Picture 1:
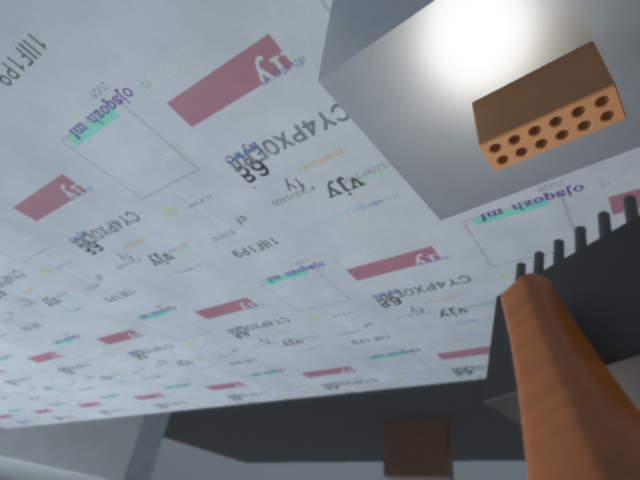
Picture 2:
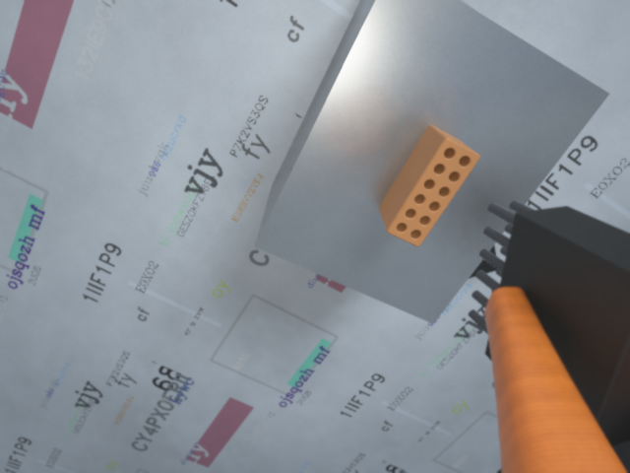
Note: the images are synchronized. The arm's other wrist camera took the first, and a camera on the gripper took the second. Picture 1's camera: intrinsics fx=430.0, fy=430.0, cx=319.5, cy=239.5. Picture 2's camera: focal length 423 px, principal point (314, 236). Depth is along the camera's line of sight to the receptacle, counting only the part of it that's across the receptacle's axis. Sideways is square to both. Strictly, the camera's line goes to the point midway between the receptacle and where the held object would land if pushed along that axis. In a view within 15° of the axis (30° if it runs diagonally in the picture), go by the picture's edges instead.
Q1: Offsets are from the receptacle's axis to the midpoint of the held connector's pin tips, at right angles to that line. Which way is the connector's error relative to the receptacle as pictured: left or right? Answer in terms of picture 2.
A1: Right

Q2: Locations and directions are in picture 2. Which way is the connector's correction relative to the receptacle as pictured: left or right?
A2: Left

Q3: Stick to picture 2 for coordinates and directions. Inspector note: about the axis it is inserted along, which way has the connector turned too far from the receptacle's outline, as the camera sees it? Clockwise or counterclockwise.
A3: counterclockwise

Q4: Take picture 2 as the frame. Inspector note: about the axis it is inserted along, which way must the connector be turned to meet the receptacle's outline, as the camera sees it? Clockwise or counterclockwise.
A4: clockwise

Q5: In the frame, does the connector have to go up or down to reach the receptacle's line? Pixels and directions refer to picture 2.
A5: It has to go up in the frame.

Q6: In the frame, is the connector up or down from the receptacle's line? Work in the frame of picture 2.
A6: It's down from the line in the frame.

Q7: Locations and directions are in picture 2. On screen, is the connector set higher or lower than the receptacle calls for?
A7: lower

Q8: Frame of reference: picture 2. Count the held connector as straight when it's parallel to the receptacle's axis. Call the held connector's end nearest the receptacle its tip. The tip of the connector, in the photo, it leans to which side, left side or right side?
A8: left

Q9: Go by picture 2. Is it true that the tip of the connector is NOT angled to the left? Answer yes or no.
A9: no
